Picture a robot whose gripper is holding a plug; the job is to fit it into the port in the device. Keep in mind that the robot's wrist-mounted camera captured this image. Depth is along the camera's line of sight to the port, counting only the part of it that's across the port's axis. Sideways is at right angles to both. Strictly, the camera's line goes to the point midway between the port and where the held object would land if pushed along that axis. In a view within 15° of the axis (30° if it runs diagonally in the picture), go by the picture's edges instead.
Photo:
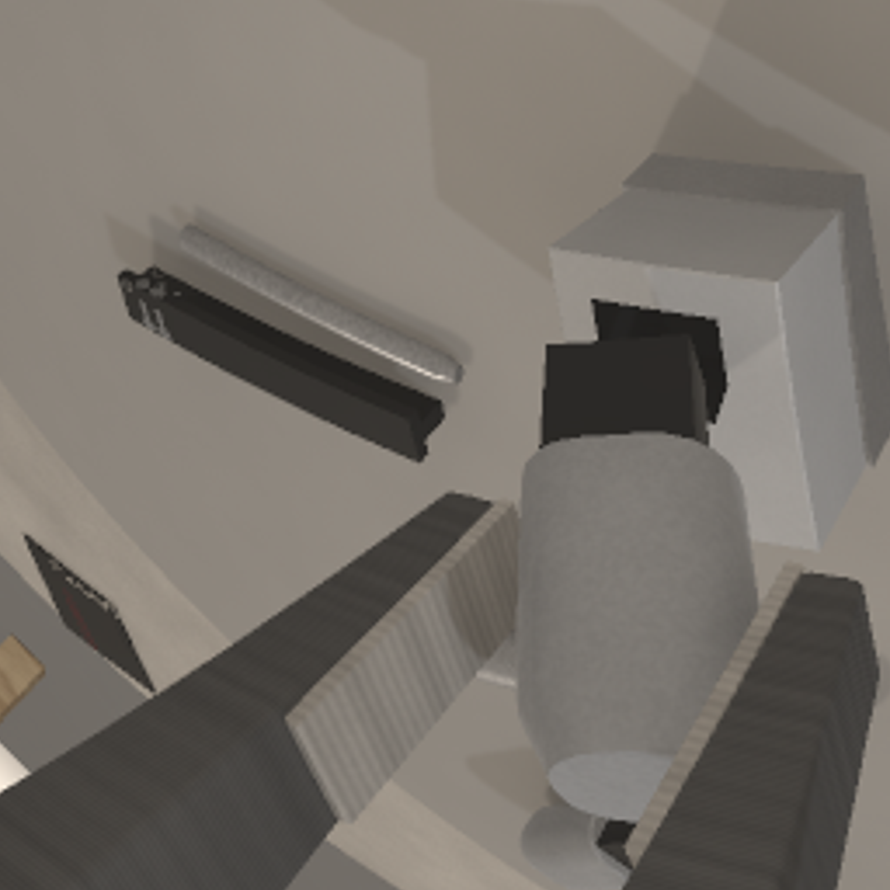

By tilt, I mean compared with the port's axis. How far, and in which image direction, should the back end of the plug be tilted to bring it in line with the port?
29.4° to the left
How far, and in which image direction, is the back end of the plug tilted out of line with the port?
29.4° to the right
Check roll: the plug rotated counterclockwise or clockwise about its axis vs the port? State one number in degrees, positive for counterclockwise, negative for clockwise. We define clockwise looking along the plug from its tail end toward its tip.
0.0
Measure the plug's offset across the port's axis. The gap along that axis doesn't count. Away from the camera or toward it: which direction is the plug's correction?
Away from the camera.
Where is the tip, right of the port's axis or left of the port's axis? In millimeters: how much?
Left, 1.0 mm
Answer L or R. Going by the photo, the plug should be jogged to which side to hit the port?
R
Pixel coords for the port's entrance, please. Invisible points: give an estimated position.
[661, 363]
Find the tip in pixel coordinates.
[632, 381]
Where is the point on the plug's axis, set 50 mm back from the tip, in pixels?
[657, 786]
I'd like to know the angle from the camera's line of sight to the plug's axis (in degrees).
47.4°
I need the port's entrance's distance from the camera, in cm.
15.2 cm
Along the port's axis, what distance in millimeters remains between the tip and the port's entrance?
7.3 mm
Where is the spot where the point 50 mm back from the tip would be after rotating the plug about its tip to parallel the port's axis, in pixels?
[378, 642]
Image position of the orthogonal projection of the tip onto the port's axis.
[634, 392]
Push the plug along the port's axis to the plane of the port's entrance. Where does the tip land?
[659, 353]
